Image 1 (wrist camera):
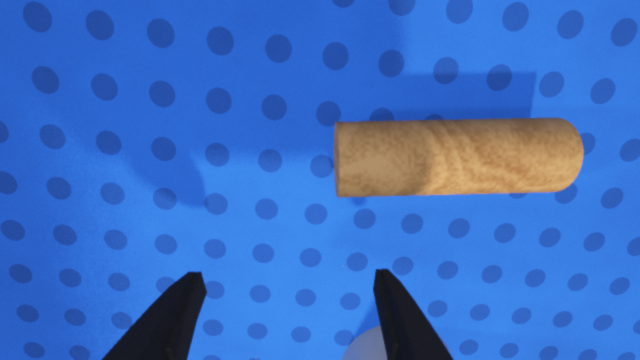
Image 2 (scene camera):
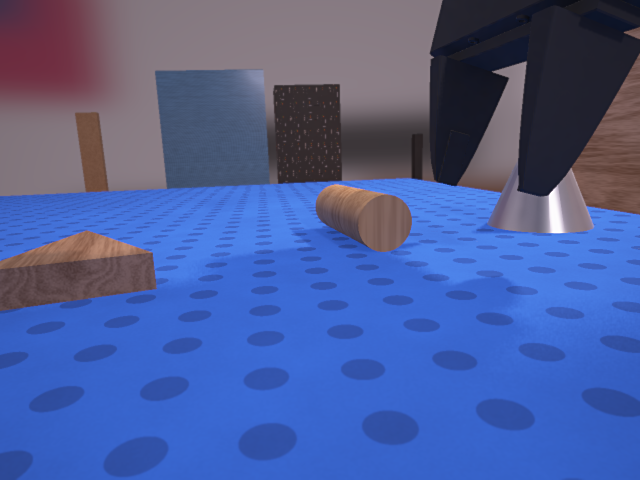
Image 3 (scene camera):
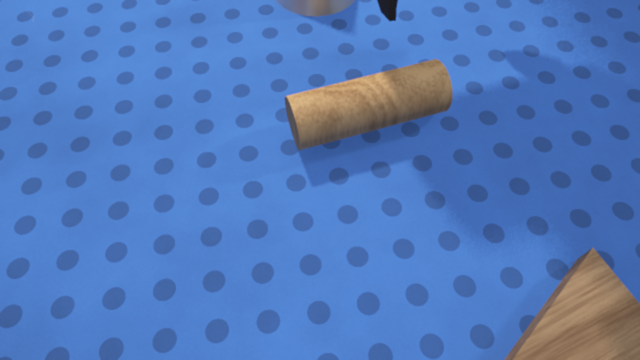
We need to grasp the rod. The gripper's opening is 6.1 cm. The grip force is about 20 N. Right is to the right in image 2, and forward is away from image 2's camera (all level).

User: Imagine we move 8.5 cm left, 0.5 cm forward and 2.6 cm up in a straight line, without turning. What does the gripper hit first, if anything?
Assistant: Nothing
